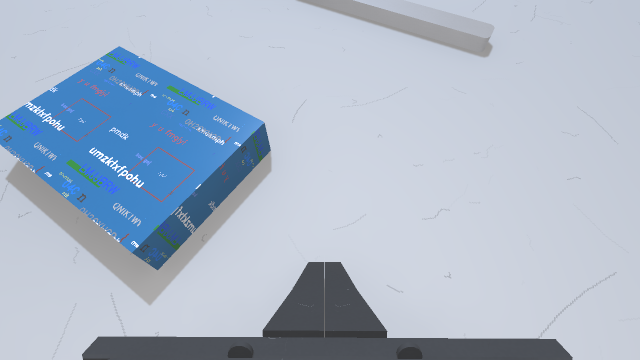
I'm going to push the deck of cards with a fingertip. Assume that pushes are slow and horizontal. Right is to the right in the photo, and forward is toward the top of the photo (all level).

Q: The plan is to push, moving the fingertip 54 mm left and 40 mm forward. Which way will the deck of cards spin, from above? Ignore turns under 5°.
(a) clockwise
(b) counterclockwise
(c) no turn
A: c
